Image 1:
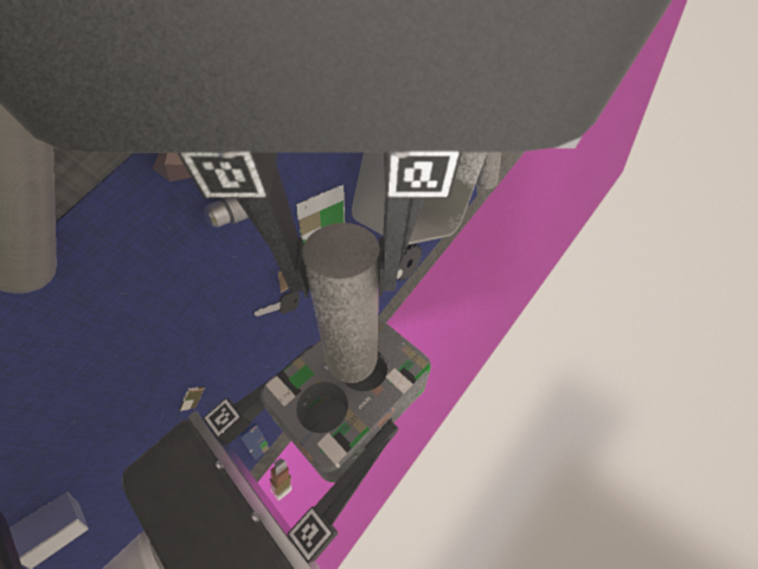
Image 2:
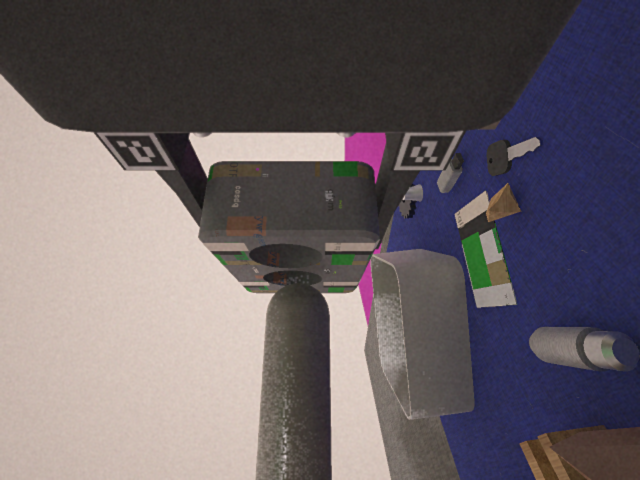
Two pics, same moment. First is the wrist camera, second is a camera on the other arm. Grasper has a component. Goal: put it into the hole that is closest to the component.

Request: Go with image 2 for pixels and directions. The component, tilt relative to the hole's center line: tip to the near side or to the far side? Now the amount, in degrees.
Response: 0.0°
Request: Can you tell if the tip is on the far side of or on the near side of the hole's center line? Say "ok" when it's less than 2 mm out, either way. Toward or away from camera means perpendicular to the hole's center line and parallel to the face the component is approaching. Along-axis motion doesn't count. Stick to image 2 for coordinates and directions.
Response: near side
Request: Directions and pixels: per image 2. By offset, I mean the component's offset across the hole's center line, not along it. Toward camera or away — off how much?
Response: 5.9 mm toward the camera.
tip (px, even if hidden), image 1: (352, 367)
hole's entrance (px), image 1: (363, 368)
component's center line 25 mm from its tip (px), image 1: (350, 347)
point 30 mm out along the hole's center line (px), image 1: (362, 343)
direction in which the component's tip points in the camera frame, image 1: [-0.01, 0.62, 0.78]
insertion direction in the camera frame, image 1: [-0.01, 0.62, 0.78]
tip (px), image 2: (298, 284)
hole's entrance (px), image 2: (292, 279)
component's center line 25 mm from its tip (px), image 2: (297, 340)
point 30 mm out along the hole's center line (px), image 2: (290, 342)
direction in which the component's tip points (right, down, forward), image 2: [0.00, -0.92, 0.38]
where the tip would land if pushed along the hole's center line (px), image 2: (299, 275)
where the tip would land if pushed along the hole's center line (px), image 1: (352, 370)
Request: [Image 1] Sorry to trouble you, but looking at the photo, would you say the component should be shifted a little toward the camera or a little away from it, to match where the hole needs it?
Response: away
